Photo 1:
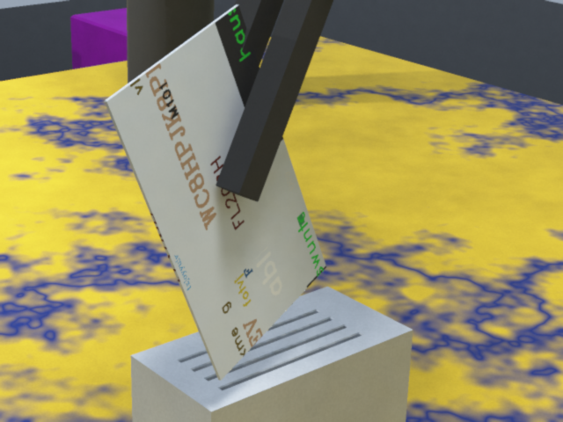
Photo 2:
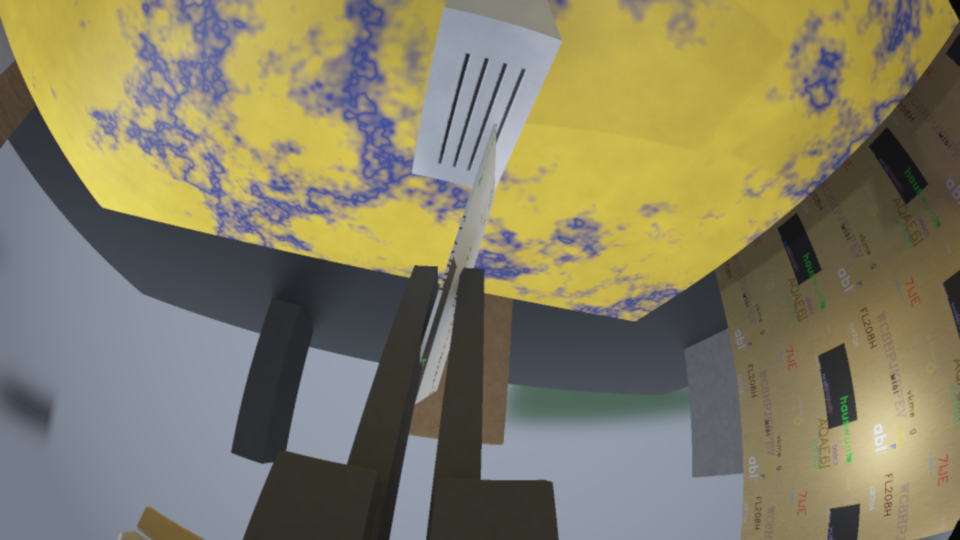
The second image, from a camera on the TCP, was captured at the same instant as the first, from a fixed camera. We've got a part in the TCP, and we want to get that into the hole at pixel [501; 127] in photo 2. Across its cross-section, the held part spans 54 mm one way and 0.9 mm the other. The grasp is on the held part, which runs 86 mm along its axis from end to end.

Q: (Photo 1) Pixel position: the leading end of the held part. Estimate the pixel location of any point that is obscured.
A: (275, 321)
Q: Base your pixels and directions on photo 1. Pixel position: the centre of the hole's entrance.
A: (294, 359)
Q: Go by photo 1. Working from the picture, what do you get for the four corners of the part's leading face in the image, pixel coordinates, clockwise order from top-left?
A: (321, 270), (324, 270), (224, 377), (221, 377)
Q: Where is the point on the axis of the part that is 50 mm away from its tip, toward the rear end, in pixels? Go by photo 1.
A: (220, 171)
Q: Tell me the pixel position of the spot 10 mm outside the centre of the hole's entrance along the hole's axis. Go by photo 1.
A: (295, 329)
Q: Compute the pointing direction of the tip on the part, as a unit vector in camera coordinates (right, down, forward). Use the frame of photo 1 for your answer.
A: [0.30, 0.84, 0.45]
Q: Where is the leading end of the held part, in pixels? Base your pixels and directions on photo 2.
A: (494, 167)
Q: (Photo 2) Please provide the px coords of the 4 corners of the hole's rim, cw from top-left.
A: (521, 70), (525, 71), (484, 173), (481, 172)
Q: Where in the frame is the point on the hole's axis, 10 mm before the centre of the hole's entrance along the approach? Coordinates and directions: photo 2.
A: (500, 142)
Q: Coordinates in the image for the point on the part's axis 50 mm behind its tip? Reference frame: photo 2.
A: (455, 294)
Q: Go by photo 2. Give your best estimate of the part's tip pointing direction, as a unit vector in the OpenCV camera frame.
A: [0.28, -0.93, 0.23]
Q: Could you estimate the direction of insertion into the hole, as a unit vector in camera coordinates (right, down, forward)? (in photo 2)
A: [0.10, -0.85, 0.51]
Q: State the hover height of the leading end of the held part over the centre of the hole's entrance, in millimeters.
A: 15.5 mm
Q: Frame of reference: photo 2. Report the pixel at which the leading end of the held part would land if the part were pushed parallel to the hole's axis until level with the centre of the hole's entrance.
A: (496, 142)
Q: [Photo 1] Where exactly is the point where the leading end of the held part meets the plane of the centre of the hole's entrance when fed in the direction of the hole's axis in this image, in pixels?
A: (274, 368)
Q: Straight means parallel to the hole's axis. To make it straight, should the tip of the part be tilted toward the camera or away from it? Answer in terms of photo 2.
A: The tip should be tilted 17° away from the camera.
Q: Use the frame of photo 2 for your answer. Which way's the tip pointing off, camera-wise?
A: Toward the camera.
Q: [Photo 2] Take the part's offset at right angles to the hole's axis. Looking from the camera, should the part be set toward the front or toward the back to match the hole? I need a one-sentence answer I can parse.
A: It should be set toward the front.
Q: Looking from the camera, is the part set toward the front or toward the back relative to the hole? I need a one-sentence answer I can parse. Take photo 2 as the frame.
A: It is set toward the back.
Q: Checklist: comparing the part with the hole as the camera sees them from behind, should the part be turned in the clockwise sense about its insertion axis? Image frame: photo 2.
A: Yes
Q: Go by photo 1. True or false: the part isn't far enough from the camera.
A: True
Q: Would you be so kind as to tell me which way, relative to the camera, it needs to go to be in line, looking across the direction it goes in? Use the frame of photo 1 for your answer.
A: Away from the camera
